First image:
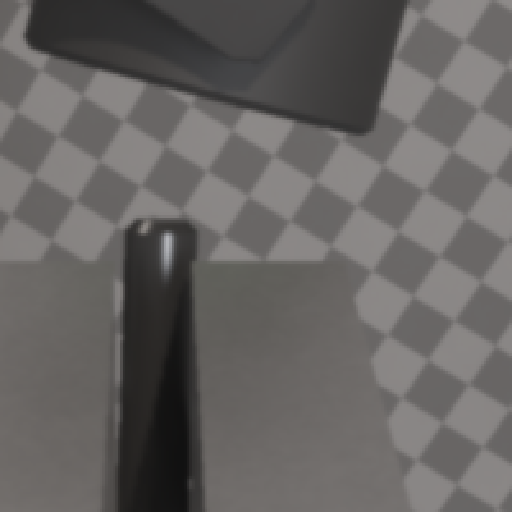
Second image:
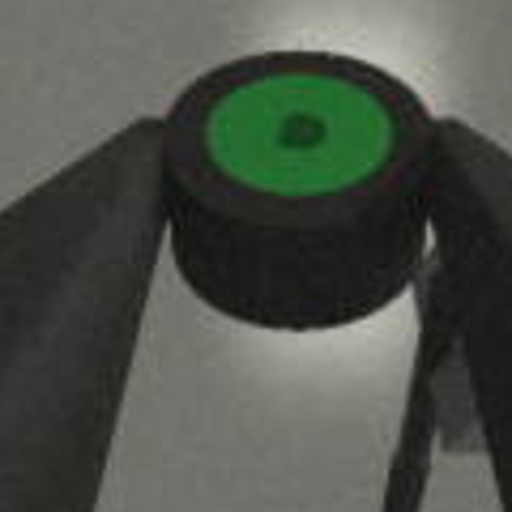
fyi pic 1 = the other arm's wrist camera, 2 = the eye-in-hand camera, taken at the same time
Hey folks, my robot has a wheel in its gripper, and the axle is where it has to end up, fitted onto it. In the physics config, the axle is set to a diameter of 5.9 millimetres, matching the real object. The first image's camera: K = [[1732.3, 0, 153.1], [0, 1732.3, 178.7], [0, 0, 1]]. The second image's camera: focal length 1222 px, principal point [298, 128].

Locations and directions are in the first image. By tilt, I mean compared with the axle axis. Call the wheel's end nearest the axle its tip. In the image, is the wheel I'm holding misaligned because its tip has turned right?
No

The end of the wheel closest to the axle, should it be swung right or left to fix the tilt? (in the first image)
It should be swung right.

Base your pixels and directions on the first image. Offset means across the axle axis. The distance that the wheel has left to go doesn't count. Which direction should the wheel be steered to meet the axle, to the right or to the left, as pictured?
It should be steered to the left.

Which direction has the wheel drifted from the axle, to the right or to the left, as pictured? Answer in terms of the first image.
It has drifted to the right.

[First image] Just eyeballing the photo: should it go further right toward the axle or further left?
It should go further left.

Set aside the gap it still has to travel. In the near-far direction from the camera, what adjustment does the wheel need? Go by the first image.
Move it nearer the camera.

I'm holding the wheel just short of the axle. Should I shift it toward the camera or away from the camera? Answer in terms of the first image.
I should shift it toward the camera.
